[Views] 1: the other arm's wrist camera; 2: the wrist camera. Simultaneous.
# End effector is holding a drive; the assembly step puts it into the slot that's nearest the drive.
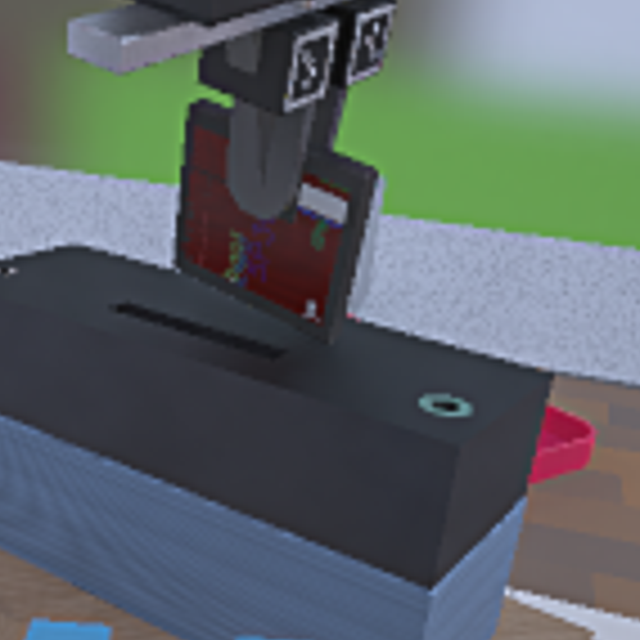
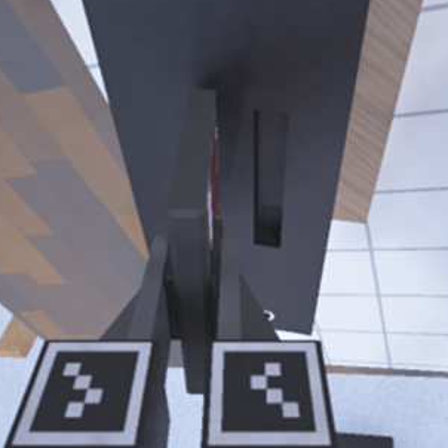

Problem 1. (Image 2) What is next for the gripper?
Swing the drive's back end 9° left and 13° to the far side, pivoting on its leading end. Move the drive 16.7 mm right and 3.6 mm to the far side. Then slide it straight in.
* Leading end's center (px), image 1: (253, 302)
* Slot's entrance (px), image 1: (195, 329)
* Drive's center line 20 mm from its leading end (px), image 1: (264, 234)
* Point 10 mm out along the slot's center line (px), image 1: (197, 291)
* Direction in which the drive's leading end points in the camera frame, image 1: [-0.12, 0.76, 0.64]
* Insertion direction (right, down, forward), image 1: [-0.08, 0.90, 0.42]
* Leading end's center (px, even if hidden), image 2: (206, 178)
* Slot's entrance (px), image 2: (268, 188)
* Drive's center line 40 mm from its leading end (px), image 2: (196, 293)
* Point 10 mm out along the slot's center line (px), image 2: (262, 215)
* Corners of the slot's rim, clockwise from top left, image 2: (253, 109), (288, 113), (280, 248), (253, 244)
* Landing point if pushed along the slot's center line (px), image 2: (212, 163)
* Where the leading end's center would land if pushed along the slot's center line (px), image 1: (251, 323)
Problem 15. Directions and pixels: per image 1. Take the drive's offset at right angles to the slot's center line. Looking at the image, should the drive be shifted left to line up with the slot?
Yes
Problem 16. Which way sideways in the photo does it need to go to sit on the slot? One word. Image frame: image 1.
left
